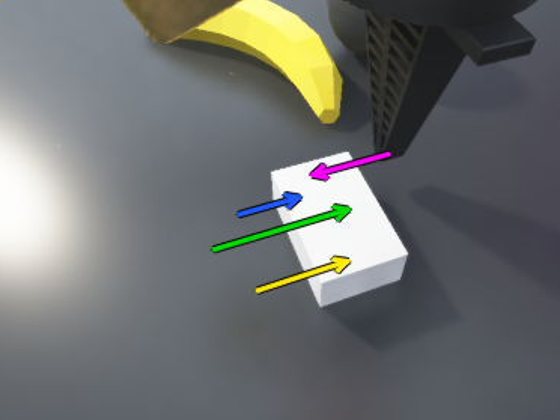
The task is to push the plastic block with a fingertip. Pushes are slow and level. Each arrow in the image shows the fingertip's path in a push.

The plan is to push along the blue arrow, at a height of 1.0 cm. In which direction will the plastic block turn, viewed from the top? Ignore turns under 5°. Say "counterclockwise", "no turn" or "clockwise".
clockwise

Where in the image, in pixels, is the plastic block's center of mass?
(334, 225)

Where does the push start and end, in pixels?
From (239, 214) to (298, 197)
